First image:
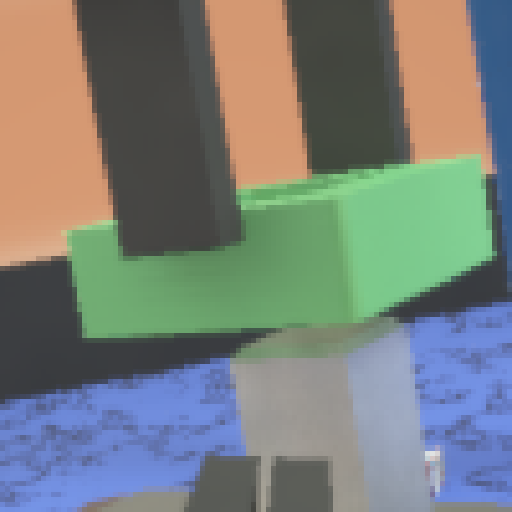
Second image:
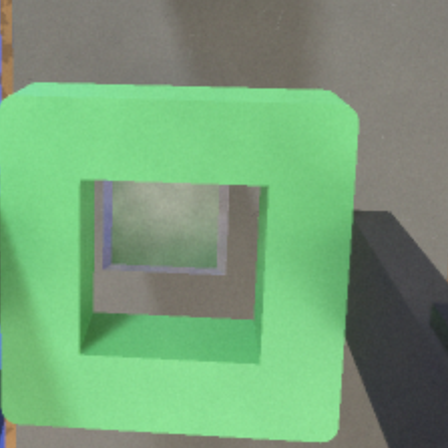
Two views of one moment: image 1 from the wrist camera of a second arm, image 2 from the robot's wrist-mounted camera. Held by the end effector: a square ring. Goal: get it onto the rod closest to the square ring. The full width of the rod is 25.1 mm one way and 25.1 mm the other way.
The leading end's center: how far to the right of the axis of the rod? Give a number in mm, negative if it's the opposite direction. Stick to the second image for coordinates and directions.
2.6

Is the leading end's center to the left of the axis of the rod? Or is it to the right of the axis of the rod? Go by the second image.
Right

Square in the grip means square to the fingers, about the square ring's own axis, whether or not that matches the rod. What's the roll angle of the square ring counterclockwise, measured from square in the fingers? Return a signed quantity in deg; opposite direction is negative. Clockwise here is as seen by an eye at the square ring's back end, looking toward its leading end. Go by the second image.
0

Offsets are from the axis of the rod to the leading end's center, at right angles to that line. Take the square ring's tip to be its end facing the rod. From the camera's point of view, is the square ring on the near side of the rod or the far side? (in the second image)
The far side.

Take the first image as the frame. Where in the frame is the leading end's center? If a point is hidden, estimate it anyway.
(294, 296)

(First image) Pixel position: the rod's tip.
(317, 332)

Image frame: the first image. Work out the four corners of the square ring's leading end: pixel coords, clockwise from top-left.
(79, 339), (249, 278), (498, 255), (358, 323)

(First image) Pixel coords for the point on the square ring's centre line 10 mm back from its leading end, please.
(285, 244)

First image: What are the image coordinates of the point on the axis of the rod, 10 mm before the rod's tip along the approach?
(309, 280)

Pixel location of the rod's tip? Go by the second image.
(165, 215)

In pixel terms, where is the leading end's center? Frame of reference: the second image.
(175, 238)

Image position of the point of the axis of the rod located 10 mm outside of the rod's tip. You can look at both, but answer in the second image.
(162, 229)

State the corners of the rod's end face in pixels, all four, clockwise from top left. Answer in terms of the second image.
(112, 161), (220, 165), (216, 268), (111, 264)

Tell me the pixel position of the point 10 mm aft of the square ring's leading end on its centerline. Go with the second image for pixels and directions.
(173, 254)

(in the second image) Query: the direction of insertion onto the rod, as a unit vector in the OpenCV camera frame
[0.09, -0.19, 0.98]

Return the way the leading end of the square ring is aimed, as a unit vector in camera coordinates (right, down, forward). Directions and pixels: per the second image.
[0.09, -0.19, 0.98]

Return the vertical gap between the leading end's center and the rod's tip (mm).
7.6

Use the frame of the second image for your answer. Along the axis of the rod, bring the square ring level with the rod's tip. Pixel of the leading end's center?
(176, 228)

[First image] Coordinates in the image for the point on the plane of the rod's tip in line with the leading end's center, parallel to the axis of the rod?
(300, 335)

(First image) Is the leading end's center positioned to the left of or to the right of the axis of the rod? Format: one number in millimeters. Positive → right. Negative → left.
-3.3

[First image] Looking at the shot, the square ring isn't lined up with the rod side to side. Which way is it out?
Left
